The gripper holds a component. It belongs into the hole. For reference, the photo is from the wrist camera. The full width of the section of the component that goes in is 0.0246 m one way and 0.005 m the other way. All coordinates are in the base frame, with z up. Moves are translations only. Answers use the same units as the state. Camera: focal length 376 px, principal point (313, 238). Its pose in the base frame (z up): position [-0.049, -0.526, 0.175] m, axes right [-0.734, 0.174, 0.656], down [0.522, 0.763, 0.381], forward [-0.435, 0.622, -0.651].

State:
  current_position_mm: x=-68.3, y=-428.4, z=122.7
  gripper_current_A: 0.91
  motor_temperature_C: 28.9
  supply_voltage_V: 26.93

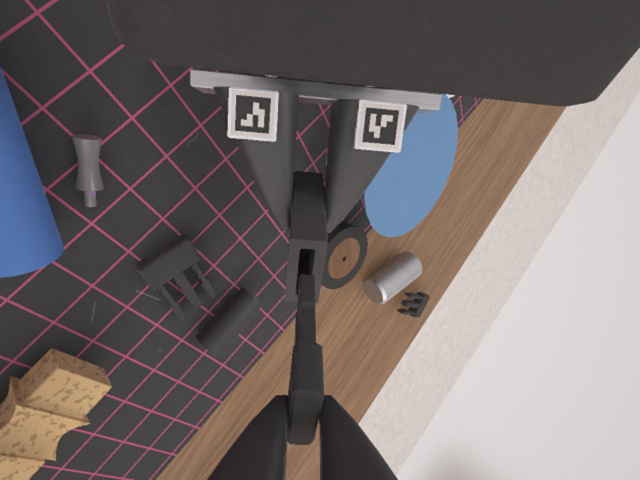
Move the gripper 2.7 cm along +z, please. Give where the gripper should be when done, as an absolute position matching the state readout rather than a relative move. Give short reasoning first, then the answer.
Now at x=-68.3, y=-428.4, z=122.7
Move by x=0.0, y=0.0, z=27.0
x: -68.3 + 0.0 = -68.3
y: -428.4 + 0.0 = -428.4
z: 122.7 + 27.0 = 149.7
So: x=-68.3, y=-428.4, z=149.7
